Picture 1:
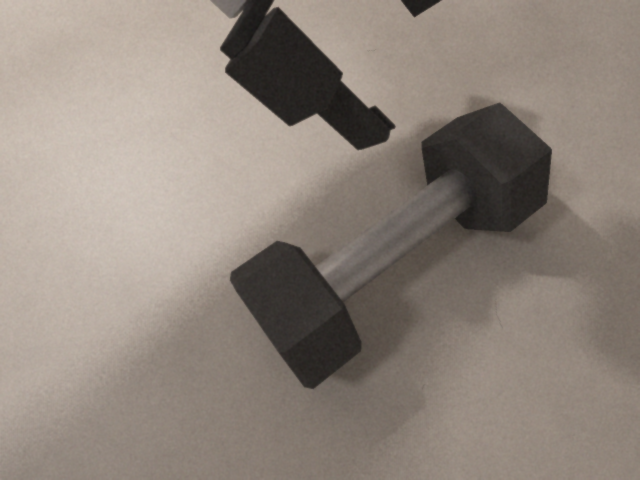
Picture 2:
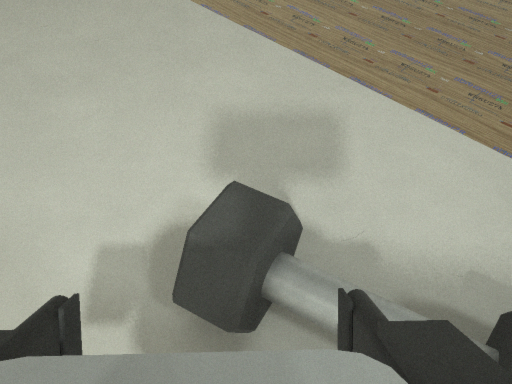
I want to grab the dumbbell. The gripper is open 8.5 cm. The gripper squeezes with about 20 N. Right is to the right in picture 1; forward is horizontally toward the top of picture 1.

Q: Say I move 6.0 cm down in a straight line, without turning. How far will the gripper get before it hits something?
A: All the way
